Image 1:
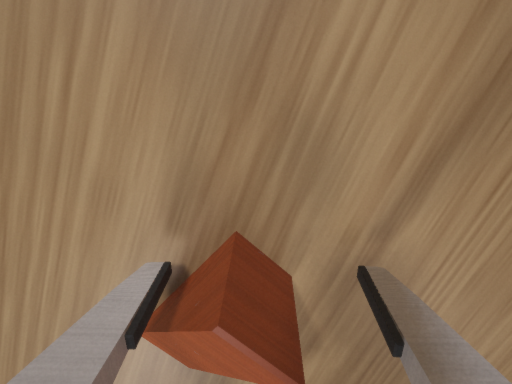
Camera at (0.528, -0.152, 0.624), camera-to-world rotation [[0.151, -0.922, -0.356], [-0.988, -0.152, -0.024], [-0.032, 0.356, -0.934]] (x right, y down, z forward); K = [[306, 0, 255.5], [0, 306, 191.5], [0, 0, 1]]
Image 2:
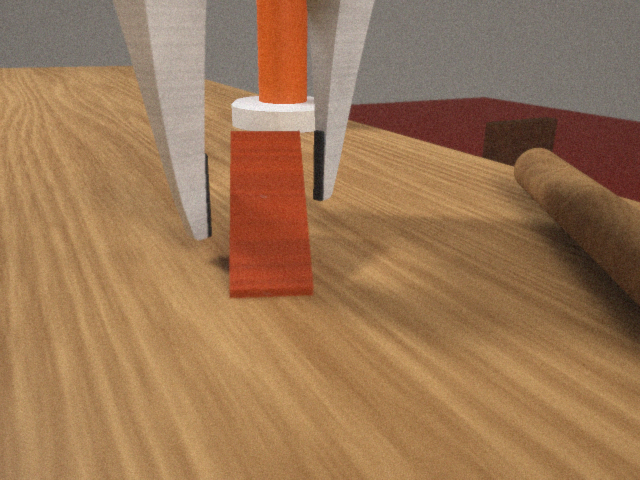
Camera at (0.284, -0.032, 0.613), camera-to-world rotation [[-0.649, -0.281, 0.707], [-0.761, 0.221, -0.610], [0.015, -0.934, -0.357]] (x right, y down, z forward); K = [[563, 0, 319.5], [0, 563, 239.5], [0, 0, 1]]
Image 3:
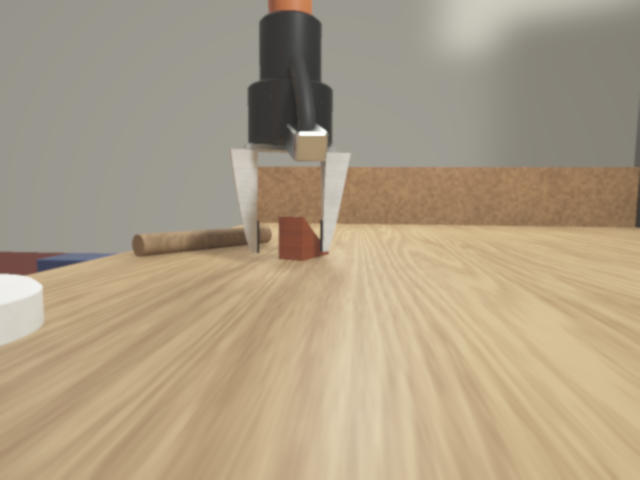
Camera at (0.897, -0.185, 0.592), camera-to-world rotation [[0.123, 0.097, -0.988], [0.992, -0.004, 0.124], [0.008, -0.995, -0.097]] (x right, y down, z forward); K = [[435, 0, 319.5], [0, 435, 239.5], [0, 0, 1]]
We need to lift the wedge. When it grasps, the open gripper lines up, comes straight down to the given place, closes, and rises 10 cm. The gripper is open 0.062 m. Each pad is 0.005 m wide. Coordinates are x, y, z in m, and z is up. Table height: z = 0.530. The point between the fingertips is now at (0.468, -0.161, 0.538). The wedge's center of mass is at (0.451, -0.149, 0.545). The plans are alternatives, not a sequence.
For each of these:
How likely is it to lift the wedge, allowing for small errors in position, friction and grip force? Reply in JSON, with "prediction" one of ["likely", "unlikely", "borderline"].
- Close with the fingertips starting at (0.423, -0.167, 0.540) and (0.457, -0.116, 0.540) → {"prediction": "likely"}
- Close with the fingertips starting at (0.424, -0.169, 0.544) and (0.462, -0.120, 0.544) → {"prediction": "likely"}
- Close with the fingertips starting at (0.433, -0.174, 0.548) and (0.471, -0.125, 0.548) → {"prediction": "likely"}
